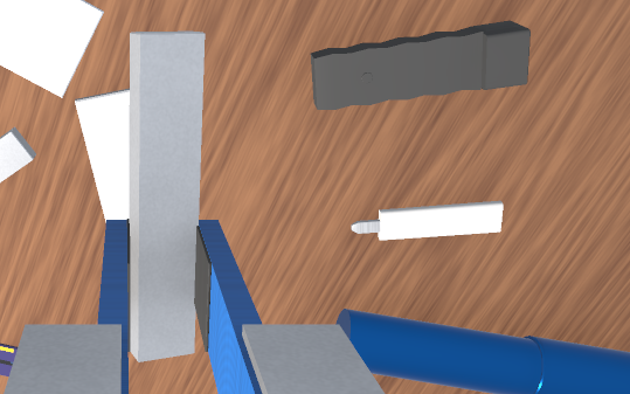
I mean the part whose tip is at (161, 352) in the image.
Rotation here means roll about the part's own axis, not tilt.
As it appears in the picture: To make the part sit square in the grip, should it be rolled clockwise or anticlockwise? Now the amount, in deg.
Clockwise, 19 degrees
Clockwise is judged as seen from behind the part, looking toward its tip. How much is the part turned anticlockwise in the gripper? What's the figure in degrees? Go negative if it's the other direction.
19
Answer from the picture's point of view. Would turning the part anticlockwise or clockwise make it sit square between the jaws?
Clockwise
